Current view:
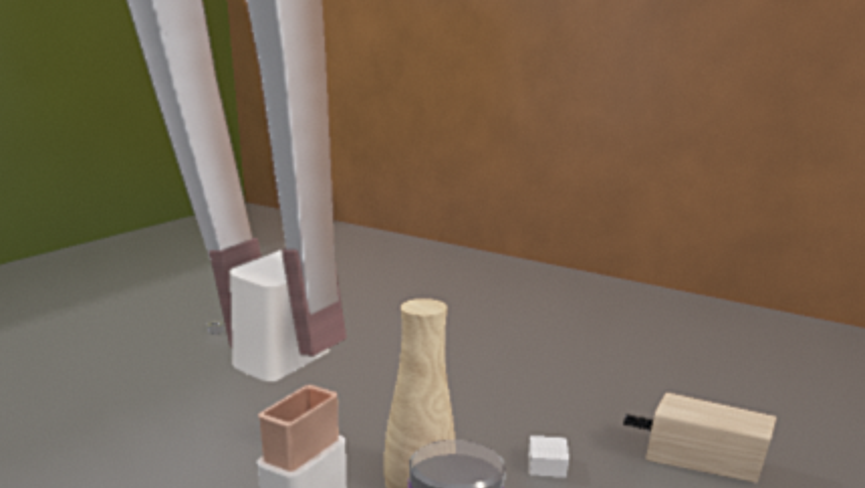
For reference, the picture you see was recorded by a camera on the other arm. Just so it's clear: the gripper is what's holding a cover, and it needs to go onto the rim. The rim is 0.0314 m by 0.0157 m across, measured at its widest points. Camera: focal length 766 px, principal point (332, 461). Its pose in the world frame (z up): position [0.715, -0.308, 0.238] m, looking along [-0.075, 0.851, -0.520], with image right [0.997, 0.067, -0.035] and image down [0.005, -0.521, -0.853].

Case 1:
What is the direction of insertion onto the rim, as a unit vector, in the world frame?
[0.00, 0.00, -1.00]

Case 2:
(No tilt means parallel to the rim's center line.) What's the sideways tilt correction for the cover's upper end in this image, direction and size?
Left, 5°

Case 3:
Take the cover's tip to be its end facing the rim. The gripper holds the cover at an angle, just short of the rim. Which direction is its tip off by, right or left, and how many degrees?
Left, 5 degrees

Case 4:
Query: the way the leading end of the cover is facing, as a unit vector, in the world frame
[-0.09, 0.06, -0.99]

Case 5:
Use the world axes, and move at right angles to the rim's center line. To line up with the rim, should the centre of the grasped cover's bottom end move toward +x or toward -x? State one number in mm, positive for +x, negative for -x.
+4

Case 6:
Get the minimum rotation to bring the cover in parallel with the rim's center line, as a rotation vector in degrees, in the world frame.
[-4, -5, 0]

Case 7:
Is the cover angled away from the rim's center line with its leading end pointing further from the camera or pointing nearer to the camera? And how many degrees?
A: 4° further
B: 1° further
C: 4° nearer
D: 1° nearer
A

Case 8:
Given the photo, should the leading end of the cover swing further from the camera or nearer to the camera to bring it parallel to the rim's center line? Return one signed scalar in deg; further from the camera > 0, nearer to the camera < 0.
-4

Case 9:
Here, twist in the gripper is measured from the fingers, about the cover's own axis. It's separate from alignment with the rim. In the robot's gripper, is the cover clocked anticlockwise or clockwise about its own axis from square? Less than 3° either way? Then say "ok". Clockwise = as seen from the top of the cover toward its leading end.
ok

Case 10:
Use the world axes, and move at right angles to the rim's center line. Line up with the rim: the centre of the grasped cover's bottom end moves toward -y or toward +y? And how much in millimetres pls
+y, 6 mm

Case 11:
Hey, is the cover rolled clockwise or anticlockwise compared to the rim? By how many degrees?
Clockwise, 1°

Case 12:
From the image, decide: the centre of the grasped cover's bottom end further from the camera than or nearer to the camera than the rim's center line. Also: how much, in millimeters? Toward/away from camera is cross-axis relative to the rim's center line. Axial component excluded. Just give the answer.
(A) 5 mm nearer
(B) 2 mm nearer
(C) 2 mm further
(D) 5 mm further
A
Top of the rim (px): (298, 404)
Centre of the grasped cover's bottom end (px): (282, 357)
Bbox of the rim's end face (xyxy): [256, 384, 339, 426]
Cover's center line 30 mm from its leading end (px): (283, 278)
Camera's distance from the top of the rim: 29.5 cm
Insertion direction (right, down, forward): [0.04, 0.85, 0.52]

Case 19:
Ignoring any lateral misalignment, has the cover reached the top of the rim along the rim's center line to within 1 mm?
No
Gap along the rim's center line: 22 mm
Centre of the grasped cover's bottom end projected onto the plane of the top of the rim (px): (286, 411)
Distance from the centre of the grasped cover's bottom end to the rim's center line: 7 mm
